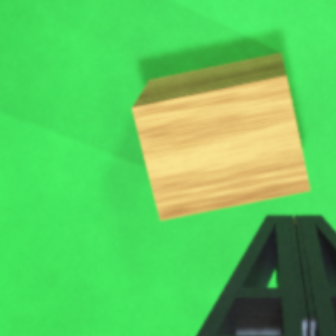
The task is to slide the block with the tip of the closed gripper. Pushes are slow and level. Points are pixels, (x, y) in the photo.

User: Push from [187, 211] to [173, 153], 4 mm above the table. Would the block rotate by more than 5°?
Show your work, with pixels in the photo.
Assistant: In the photo, it goes mostly up.
The center of mass is at [224, 131]. Projected to the push's height, it's at [226, 118].
The push's line passes left of the center of mass.
Pushing up, left of the center of mass, turns it clockwise.
Answer: Yes.
